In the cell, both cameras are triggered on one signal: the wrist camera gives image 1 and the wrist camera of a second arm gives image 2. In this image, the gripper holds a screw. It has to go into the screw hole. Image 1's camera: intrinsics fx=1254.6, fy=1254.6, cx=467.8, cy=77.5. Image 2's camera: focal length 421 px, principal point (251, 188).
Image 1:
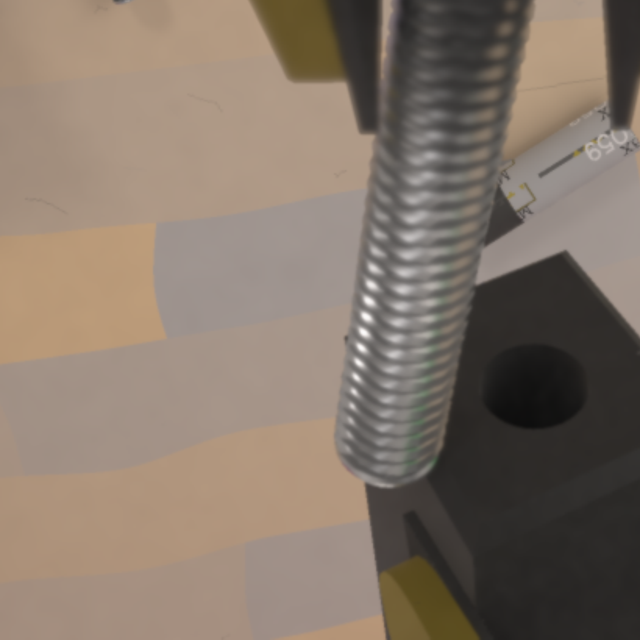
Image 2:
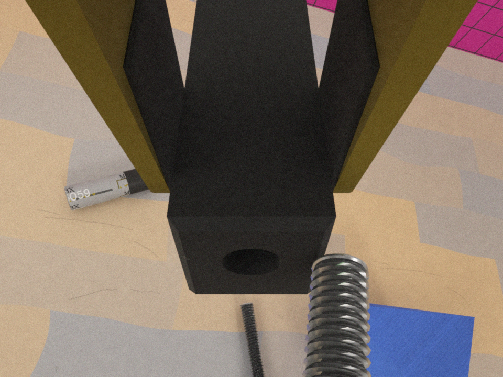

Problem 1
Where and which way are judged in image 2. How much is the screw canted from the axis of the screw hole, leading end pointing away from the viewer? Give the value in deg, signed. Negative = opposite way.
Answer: 6
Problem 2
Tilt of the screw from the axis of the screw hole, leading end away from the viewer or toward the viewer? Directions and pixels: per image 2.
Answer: away
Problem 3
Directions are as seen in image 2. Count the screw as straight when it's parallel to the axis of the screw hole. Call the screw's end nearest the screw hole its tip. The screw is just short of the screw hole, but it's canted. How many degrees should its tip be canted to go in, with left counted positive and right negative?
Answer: +9°
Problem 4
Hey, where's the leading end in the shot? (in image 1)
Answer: (386, 444)
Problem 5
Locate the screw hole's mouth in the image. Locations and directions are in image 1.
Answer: (534, 385)
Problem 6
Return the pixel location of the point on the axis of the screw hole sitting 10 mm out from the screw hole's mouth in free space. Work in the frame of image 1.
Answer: (532, 291)
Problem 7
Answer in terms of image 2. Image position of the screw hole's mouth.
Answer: (251, 262)
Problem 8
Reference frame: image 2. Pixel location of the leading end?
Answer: (340, 267)
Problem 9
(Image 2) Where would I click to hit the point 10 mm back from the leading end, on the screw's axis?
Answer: (337, 336)
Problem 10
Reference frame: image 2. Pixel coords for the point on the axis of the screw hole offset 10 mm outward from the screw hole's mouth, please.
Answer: (251, 334)
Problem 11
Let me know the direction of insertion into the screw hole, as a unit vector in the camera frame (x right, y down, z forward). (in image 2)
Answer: [0.00, -0.81, 0.59]
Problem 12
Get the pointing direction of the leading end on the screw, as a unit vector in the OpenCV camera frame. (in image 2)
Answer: [0.17, -0.75, 0.65]
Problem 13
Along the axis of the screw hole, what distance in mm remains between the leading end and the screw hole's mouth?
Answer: 1 mm
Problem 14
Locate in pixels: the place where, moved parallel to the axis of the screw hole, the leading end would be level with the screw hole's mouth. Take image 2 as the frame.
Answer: (339, 261)
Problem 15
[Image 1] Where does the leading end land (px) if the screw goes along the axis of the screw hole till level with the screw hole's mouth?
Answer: (387, 451)
